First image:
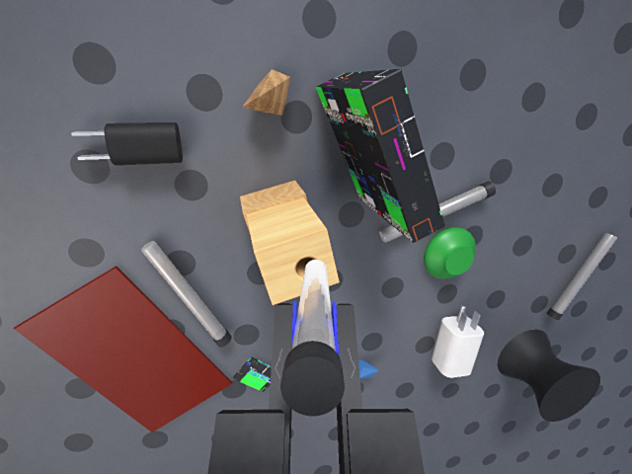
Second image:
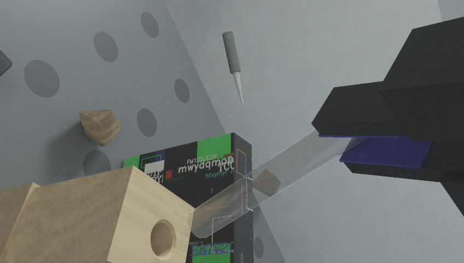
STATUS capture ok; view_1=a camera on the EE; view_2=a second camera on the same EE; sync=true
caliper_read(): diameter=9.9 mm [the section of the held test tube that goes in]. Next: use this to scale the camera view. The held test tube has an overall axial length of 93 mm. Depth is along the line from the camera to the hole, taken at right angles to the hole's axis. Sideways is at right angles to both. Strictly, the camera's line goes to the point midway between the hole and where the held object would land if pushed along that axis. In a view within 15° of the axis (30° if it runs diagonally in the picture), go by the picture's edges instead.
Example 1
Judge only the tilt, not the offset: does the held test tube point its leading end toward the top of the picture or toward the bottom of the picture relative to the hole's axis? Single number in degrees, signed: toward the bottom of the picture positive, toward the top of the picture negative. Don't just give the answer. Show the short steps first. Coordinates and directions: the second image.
Leading end at (196, 225)
50 mm back along its center line: (321, 145)
If it were straight, that would be at (345, 208)
The difference has a component of 64.7 px toward the top of the picture
At about 3.59 px/mm, that's 64.7 / 3.59 = 18.0 mm
Its tail end leans asin(18.0 / 50) = 21° that way, so its leading end points toward the bottom of the picture
So: 21

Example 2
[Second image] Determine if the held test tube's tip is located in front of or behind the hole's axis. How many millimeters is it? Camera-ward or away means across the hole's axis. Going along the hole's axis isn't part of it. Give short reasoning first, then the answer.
The second image: leading end at (196, 225), hole at (163, 239)
The first image: leading end at (315, 270), hole at (307, 268)
Let g be the gap along the axis, d the offset away from the second image's camera, and s the offset downward in the second image
s ≈ -3.3 mm
In the second image it looks 11.1 mm out along the axis: 0.77 g + 0.64 d + 0.01 s = 11.1
In the first image it looks 3.0 mm across the axis (right is positive): 0.97 d + 0.26 s = 3.0
Solving: g = 11.2 mm, d = 4.0 mm
So: 4.0 mm behind

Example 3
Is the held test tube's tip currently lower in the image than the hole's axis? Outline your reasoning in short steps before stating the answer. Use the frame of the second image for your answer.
Leading end at (196, 225), hole at (163, 239)
Gap along the axis ≈ 11.1 mm
Pushed straight in, it lands at (170, 228)
Its miss has a component of 10.0 px toward the top of the picture
Scale that way ≈ 3.01 px/mm
Offset = 10.0 / 3.01 = 3.3 mm
So: No
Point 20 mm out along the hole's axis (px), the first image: (318, 290)
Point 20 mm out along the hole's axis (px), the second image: (213, 234)
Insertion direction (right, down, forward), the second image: [-0.86, 0.21, 0.46]
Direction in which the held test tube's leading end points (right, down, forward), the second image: [-0.75, 0.55, 0.37]
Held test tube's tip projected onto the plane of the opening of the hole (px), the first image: (310, 259)

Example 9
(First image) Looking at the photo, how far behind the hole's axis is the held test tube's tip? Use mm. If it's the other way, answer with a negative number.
-4.2
